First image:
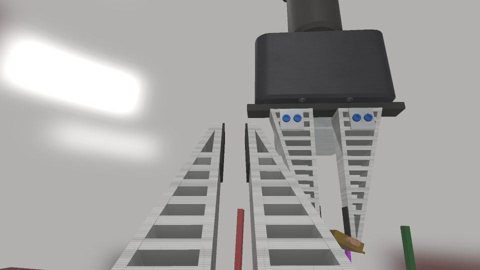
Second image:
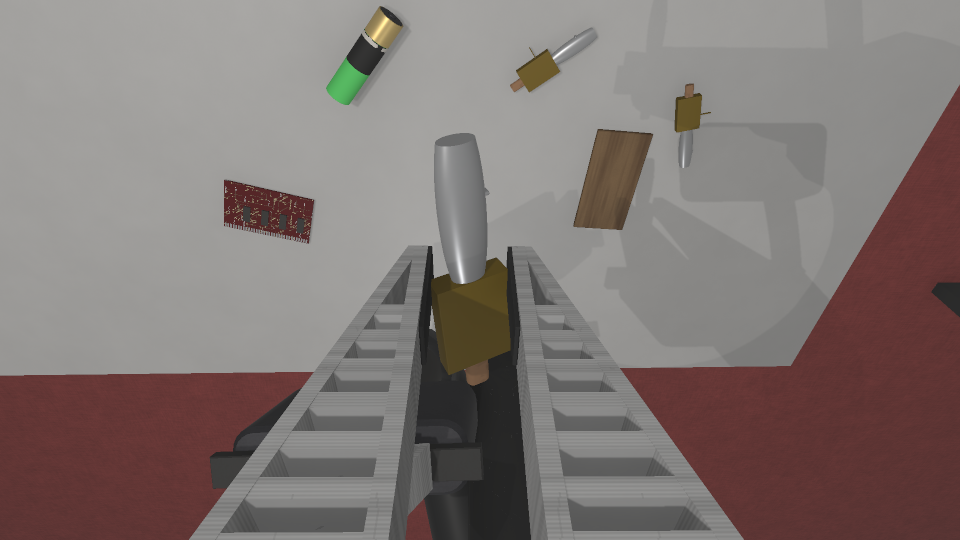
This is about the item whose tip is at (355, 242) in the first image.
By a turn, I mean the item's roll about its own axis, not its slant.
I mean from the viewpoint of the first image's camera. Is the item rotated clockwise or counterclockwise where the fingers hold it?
clockwise
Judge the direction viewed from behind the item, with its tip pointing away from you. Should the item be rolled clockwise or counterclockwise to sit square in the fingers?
clockwise
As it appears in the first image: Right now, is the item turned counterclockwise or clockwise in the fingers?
clockwise
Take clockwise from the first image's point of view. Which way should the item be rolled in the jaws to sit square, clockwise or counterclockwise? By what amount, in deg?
25 degrees counterclockwise
